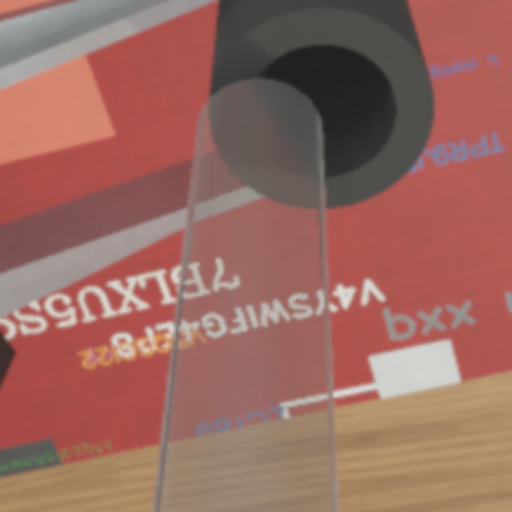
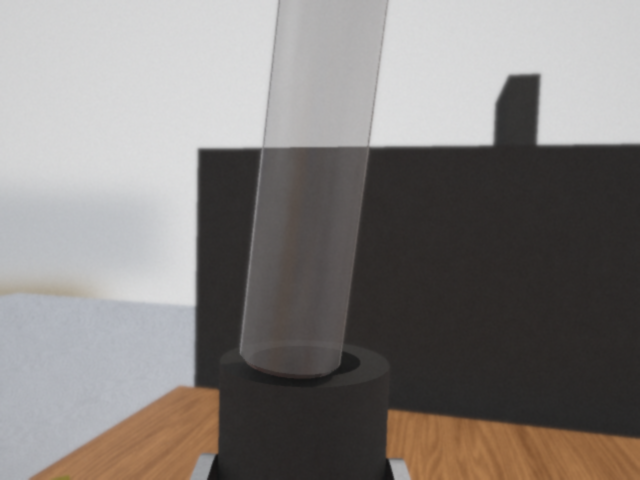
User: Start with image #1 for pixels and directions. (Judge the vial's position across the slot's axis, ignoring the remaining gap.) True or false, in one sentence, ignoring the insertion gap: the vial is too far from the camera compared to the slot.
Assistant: True, it is too far from the camera.
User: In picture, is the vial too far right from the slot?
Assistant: No
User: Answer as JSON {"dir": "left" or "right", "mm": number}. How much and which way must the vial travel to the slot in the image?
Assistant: {"dir": "right", "mm": 9}
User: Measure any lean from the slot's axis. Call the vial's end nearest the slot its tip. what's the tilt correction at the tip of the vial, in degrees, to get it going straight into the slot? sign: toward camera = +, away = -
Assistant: -6°
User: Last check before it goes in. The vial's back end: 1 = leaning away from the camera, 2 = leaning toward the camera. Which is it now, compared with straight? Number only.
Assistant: 1
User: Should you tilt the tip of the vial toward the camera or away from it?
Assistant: away
